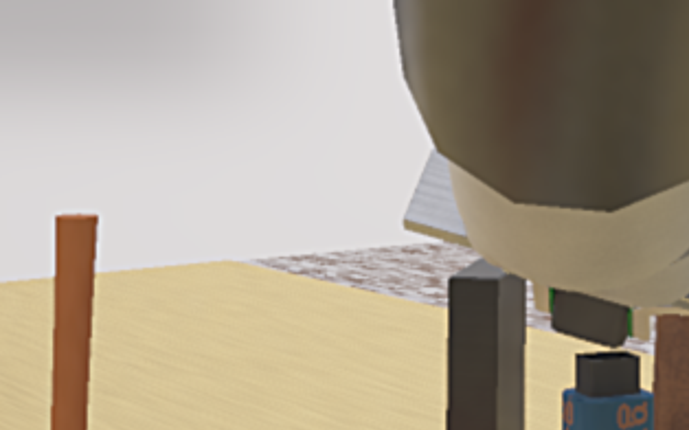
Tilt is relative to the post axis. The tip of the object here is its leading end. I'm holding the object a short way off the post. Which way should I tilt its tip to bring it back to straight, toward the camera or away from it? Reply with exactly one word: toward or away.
toward
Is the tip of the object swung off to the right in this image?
No.
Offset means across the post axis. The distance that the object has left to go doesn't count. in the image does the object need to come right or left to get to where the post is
right
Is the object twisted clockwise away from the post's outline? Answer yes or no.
Yes
